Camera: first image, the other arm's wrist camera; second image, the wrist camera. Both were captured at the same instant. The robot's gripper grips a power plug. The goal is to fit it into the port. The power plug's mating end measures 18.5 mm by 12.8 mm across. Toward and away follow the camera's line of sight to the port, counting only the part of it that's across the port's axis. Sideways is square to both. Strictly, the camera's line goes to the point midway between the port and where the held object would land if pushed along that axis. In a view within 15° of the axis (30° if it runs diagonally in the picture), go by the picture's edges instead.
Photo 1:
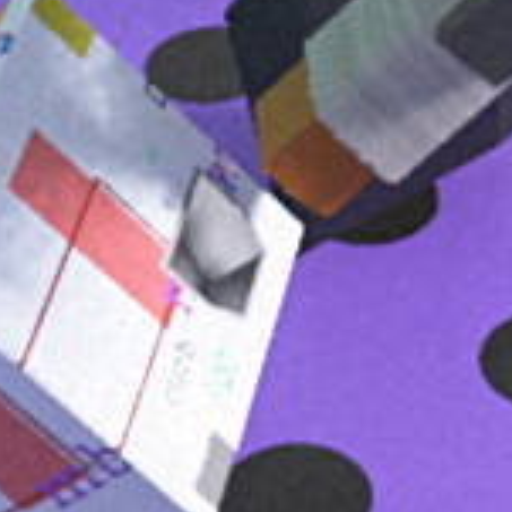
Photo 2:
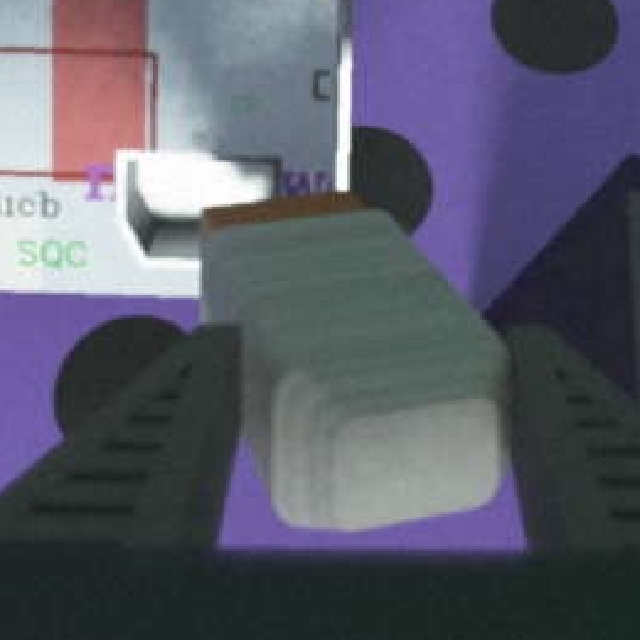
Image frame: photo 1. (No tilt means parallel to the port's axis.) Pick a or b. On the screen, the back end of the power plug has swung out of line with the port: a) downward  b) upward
b
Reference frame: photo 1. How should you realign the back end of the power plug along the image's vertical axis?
Tilt it down
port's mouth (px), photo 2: (198, 211)
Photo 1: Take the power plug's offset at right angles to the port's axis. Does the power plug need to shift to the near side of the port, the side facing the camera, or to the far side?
near
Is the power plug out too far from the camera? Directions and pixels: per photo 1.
Yes
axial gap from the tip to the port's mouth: 10.2 mm
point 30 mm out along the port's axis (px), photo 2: (162, 321)
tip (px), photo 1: (289, 165)
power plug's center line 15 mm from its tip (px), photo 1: (372, 92)
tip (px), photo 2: (276, 247)
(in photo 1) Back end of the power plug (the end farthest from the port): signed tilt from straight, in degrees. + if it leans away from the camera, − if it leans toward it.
16°
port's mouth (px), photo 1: (219, 251)
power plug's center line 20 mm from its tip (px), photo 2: (322, 318)
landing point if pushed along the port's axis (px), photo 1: (236, 199)
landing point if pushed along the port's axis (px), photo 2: (281, 213)
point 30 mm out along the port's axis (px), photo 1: (386, 148)
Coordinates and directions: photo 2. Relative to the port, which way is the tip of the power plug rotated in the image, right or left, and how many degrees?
Left, 18 degrees
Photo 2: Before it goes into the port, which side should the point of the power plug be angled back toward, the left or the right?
It should be angled back toward the right.
